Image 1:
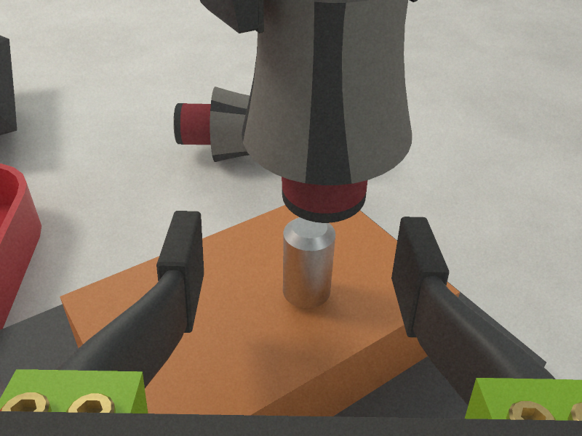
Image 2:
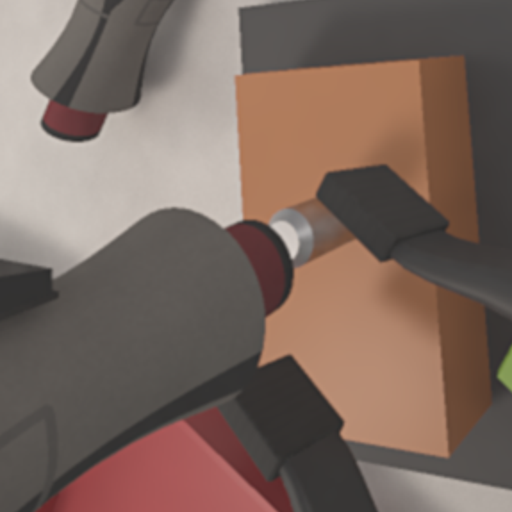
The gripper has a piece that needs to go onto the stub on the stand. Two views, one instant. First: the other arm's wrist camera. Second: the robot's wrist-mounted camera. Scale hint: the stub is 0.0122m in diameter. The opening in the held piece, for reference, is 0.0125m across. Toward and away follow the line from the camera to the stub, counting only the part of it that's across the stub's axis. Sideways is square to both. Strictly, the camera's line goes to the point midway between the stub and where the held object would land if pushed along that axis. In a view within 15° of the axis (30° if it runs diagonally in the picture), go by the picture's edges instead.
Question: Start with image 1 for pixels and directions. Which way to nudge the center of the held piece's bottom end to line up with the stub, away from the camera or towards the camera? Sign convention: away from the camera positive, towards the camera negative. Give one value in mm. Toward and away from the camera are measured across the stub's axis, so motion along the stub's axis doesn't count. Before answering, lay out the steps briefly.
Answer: Image 1: leading end at (323, 194), stub at (309, 226)
Image 2: leading end at (255, 266), stub at (282, 241)
Let g be the gap along the axis, d the offset away from image 1's camera, and s the offset to the right in image 1
s ≈ 2.7 mm
In image 1 it looks 6.8 mm out along the axis: 0.76 g + 0.65 d - 0.01 s = 6.8
In image 2 it looks 2.2 mm across the axis (down is positive): -0.85 d - 0.53 s = 2.2
Solving: g = 12.6 mm, d = -4.3 mm
So: 4.3
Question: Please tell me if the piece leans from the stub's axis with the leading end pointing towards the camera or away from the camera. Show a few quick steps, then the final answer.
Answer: If it were straight, the piece would be seen about 53° from end-on
It's seen about 49° from end-on
Its back end leans 53 - 49 = 4° towards the camera, so its leading end points away from the camera
So: Away
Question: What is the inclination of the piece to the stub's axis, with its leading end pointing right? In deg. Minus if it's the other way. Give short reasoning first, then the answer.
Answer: Leading end at (323, 194)
30 mm back along its center line: (329, 65)
If it were straight, that would be at (333, 59)
The difference has a component of 3.7 px left
At about 5.72 px/mm, that's 3.7 / 5.72 = 0.6 mm
Its back end leans asin(0.6 / 30) = 1° that way, so its leading end points right
So: 1
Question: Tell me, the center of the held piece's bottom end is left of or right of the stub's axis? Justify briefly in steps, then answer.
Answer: Leading end at (323, 194), stub at (309, 226)
Gap along the axis ≈ 12.6 mm
Pushed straight on, it lands at (320, 239)
Its miss has a component of 11.7 px right
Scale that way ≈ 4.39 px/mm
Offset = 11.7 / 4.39 = 2.7 mm
So: Right
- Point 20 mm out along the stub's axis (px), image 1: (313, 153)
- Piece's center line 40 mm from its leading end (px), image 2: (37, 390)
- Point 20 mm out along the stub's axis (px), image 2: (202, 275)
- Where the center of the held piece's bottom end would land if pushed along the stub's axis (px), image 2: (302, 245)
